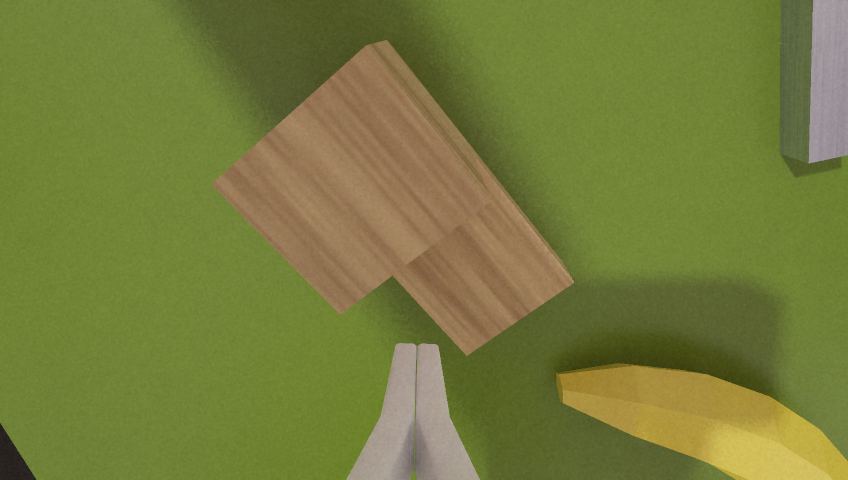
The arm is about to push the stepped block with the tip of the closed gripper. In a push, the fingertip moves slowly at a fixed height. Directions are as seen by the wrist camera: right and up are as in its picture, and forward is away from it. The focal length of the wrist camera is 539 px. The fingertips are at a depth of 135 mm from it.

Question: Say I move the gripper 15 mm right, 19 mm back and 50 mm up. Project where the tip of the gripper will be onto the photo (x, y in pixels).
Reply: [484, 163]

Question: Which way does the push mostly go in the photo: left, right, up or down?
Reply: up

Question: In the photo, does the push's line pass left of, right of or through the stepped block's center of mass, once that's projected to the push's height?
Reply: Right of it

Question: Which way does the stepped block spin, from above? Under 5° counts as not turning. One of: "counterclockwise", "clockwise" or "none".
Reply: counterclockwise
